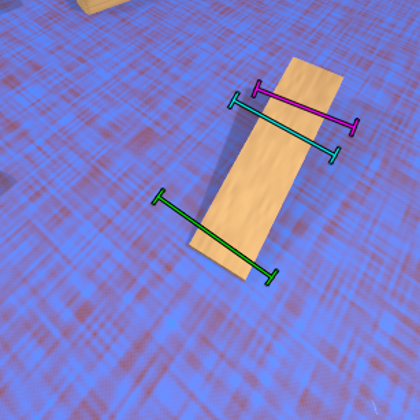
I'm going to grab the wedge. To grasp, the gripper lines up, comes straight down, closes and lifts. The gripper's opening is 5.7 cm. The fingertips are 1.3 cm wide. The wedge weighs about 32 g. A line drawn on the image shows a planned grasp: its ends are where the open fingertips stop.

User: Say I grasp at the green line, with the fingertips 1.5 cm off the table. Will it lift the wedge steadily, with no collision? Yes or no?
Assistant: No
